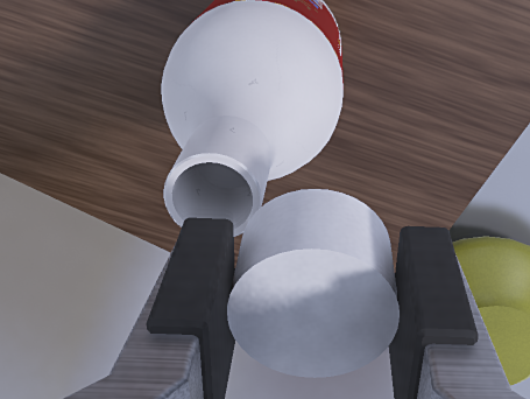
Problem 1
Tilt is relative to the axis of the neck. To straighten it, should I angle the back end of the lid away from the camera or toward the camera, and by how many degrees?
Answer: Toward the camera, 5 degrees

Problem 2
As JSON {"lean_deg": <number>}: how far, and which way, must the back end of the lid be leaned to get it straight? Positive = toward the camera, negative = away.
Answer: {"lean_deg": 5}

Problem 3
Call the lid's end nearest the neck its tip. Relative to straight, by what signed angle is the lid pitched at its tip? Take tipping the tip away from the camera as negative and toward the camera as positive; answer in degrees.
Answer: +5°

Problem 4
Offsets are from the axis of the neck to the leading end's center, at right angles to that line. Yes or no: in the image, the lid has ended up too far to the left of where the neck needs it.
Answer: No

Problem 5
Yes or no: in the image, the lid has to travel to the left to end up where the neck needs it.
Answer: Yes

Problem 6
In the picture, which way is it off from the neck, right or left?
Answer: right
